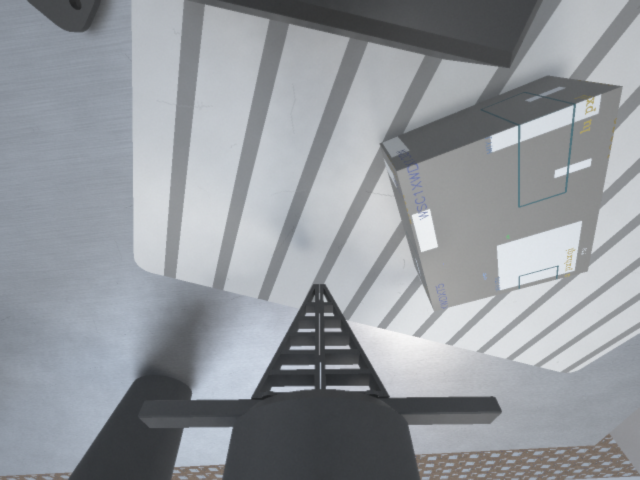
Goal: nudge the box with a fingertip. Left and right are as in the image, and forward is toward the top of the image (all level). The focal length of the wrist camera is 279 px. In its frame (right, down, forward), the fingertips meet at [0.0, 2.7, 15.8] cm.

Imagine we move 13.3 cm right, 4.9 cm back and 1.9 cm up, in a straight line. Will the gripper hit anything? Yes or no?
No

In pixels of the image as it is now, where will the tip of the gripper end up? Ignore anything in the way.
[535, 364]

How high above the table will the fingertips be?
3.6 cm
